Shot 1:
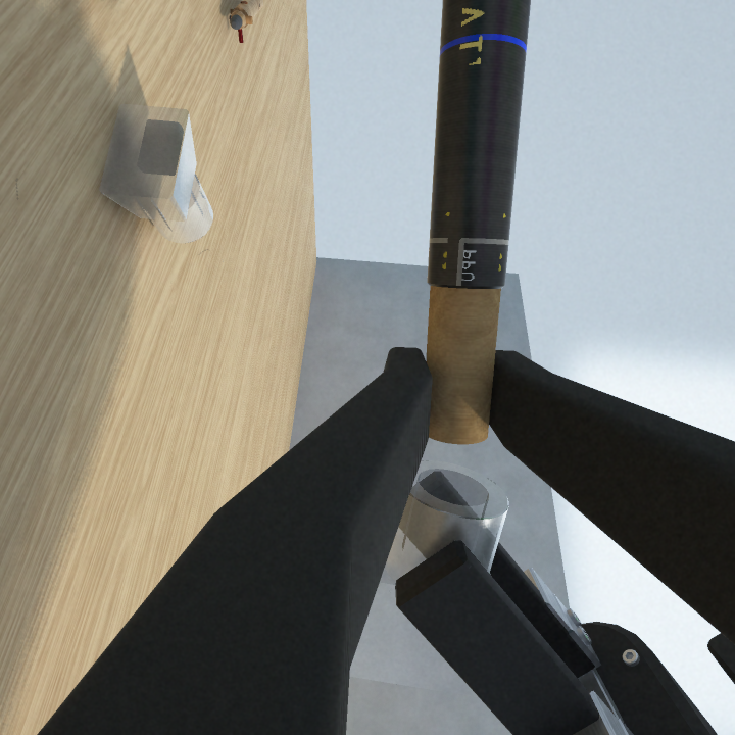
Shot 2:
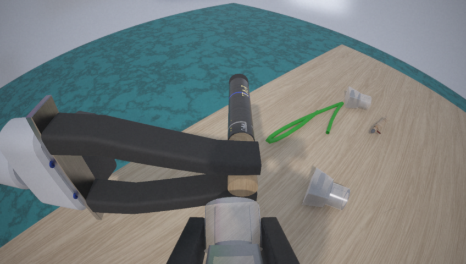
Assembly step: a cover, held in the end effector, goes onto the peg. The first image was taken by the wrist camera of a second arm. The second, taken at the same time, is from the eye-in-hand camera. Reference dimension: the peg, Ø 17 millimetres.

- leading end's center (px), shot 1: [453, 486]
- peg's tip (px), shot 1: [454, 432]
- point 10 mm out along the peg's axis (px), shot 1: [452, 467]
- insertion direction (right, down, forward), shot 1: [0.03, -0.97, -0.23]
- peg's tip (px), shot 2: [242, 188]
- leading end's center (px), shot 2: [232, 207]
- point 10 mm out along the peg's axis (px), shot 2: [243, 203]
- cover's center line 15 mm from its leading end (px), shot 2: [233, 234]
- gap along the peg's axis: 12 mm
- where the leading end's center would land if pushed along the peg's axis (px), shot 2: [232, 188]
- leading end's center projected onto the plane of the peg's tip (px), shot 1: [456, 440]

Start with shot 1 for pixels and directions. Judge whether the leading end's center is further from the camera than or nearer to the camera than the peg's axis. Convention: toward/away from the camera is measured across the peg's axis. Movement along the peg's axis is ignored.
nearer

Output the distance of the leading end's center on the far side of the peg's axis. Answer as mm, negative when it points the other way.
-6

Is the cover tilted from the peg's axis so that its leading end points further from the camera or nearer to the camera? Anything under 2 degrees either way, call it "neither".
neither
